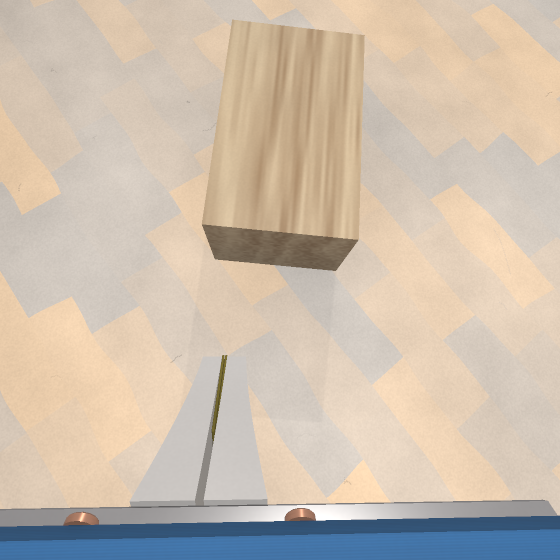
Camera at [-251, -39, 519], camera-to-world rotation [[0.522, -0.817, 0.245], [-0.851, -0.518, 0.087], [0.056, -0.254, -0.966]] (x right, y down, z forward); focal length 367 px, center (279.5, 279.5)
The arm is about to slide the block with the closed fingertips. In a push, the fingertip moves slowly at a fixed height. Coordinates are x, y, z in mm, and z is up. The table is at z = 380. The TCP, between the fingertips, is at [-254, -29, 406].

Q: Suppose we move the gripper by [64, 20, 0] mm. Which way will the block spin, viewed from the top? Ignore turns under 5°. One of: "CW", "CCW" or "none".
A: none

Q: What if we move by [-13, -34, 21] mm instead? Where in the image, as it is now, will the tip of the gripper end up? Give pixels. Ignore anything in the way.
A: [312, 493]
